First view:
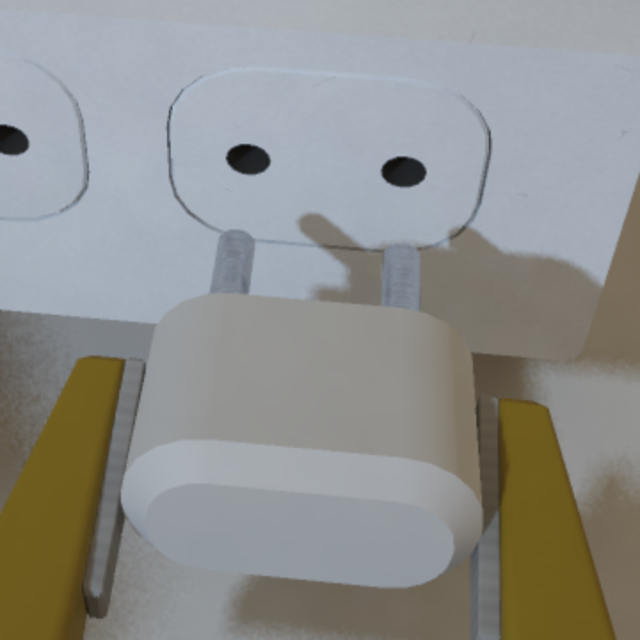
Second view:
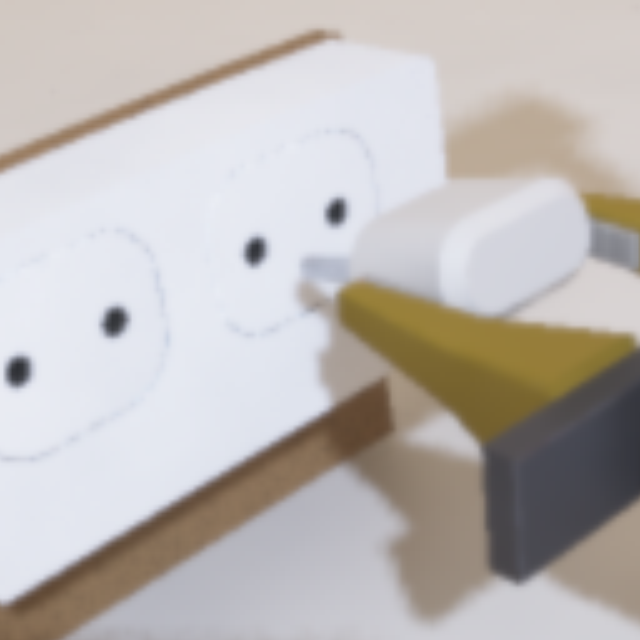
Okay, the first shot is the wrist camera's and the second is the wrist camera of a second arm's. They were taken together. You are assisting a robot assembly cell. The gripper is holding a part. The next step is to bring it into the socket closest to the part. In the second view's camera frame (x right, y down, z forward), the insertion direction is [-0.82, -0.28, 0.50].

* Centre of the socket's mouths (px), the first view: [325, 165]
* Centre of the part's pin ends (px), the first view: [318, 248]
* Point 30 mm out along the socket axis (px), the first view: [307, 369]
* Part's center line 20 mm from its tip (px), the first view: [310, 370]
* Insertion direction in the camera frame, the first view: [0.11, -0.72, 0.68]
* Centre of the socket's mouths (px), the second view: [297, 231]
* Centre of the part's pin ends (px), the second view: [348, 246]
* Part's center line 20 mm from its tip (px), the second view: [431, 249]
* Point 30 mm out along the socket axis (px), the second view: [420, 267]
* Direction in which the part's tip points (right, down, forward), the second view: [-0.81, -0.10, 0.58]
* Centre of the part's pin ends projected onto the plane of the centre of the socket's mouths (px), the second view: [297, 231]
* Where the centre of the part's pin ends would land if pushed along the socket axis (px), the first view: [326, 166]
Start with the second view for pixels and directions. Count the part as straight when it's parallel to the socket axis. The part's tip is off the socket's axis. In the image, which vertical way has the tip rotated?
Down
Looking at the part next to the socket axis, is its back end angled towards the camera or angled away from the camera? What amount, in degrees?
5° towards
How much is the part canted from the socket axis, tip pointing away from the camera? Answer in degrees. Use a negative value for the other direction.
5
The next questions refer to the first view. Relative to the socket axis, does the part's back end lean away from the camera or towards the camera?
Towards
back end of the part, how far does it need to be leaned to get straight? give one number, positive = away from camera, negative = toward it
+11°
